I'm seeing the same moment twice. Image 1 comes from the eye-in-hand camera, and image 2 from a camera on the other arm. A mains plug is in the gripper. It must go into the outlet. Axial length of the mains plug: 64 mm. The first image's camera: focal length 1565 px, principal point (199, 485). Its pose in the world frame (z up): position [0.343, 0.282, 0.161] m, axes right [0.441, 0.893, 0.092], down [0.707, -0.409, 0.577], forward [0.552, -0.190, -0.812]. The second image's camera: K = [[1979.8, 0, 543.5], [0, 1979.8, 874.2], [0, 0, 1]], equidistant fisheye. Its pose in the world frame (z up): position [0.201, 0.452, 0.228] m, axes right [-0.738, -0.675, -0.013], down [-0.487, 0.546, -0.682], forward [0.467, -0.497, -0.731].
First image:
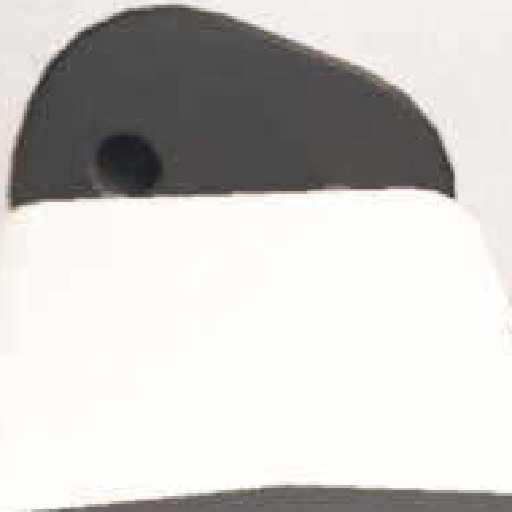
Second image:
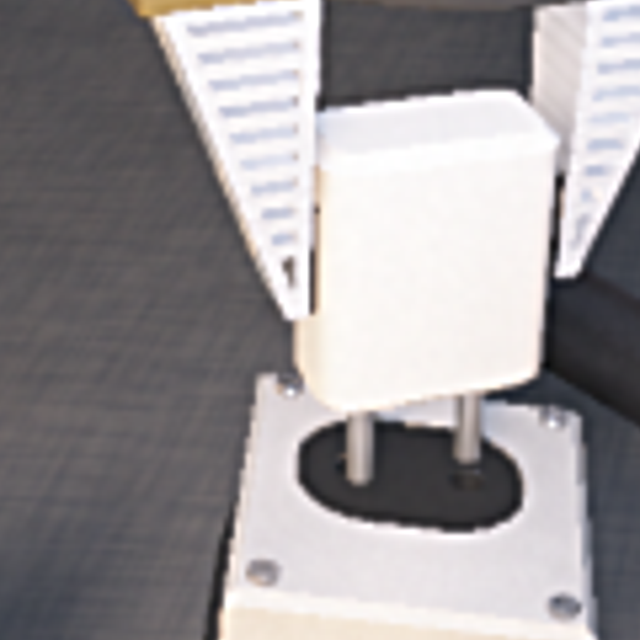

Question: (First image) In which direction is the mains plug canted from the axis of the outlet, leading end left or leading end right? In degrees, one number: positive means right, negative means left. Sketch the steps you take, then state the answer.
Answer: Leading end at (224, 210)
30 mm back along its center line: (234, 386)
If it were straight, that would be at (193, 372)
The difference has a component of 43.0 px right
At about 14.3 px/mm, that's 43.0 / 14.3 = 3.0 mm
Its tail end leans asin(3.0 / 30) = 6° that way, so its leading end points left
Answer: -6
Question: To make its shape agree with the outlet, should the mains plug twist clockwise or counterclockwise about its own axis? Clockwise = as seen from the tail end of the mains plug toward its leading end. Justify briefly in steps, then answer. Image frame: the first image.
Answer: Across its leading end, its midline runs from (89, 215) to (358, 206)
Matched to the outlet, that would run from (95, 168) to (348, 251)
So it's rolled about 22° counterclockwise
Answer: clockwise
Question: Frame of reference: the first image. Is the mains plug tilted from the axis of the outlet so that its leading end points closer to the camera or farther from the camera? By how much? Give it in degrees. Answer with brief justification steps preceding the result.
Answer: If it were straight, the mains plug would be seen about 22° from end-on
It's seen about 24° from end-on
Its tail end leans 24 - 22 = 2° farther from the camera, so its leading end points closer to the camera
Answer: closer, 2°
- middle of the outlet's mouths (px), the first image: (229, 207)
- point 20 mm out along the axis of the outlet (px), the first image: (211, 305)
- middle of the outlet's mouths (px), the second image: (410, 472)
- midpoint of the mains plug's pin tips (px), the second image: (413, 467)
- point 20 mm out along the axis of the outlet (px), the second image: (427, 372)
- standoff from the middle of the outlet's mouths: 1.2 mm
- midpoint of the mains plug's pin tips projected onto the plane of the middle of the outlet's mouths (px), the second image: (412, 472)
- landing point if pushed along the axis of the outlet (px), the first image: (225, 205)
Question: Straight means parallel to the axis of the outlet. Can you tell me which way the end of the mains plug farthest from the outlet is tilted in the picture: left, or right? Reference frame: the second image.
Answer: Left
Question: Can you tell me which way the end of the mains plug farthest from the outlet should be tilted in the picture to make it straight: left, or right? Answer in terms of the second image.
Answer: Right
